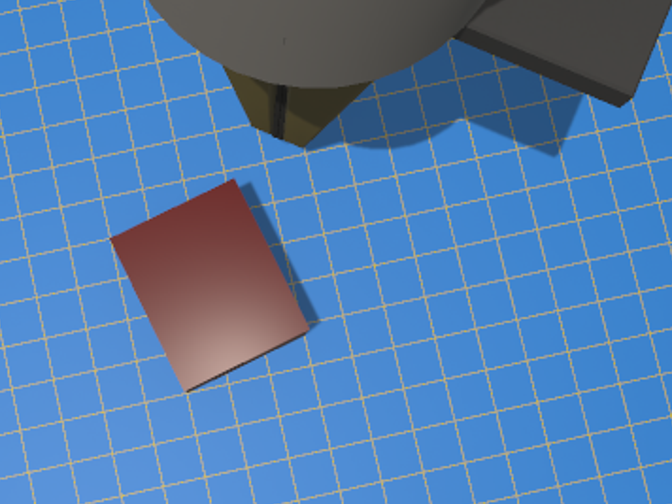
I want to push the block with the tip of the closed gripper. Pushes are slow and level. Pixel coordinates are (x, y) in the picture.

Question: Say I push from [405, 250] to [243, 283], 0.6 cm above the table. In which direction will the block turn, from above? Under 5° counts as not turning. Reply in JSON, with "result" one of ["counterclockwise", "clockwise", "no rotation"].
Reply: {"result": "no rotation"}
